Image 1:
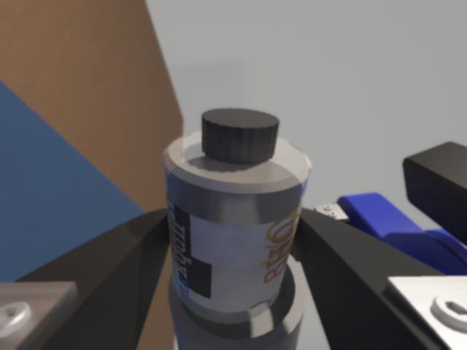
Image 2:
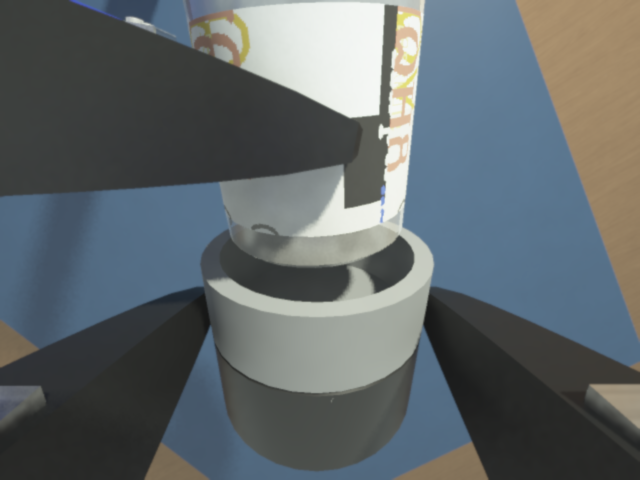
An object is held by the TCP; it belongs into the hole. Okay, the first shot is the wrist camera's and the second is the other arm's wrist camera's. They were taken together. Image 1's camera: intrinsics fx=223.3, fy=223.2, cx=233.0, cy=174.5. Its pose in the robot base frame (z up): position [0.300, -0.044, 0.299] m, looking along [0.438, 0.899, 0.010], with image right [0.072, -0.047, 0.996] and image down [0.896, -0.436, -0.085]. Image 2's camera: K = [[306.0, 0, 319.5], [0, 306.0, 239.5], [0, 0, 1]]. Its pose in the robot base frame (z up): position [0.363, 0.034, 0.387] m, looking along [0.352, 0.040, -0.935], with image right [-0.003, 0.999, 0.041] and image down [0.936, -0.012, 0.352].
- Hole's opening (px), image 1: (236, 276)
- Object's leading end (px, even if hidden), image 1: (227, 270)
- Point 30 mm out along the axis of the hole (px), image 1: (237, 231)
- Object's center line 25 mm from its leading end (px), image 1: (231, 233)
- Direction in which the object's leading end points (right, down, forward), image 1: [-0.07, 0.88, 0.47]
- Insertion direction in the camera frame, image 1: [0.00, 0.90, 0.44]
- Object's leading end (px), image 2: (316, 224)
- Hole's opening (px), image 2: (317, 246)
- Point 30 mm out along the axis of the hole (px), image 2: (317, 147)
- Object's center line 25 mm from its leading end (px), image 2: (312, 144)
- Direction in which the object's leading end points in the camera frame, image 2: [0.04, 0.88, 0.48]
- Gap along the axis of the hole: 5.3 mm
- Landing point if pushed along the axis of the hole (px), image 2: (316, 240)
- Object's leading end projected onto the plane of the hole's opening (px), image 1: (228, 277)
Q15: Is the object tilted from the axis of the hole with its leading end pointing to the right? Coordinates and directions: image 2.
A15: Yes
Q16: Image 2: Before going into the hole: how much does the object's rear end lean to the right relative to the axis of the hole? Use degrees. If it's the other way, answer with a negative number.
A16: -2.5
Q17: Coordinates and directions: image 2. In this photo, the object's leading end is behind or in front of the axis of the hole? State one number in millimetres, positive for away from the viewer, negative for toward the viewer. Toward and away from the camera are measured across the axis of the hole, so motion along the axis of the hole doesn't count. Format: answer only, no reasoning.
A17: 4.6
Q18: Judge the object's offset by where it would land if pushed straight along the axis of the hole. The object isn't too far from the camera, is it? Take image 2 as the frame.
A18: Yes, it is.
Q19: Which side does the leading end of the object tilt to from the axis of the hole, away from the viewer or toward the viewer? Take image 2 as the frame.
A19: Away
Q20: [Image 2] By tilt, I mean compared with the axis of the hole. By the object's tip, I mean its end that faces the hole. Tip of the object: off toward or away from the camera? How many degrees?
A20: Away, 4.1°
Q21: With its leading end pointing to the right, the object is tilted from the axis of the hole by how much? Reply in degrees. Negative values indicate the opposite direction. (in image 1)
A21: -4.1
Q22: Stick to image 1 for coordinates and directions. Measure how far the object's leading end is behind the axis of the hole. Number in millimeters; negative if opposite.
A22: -0.4
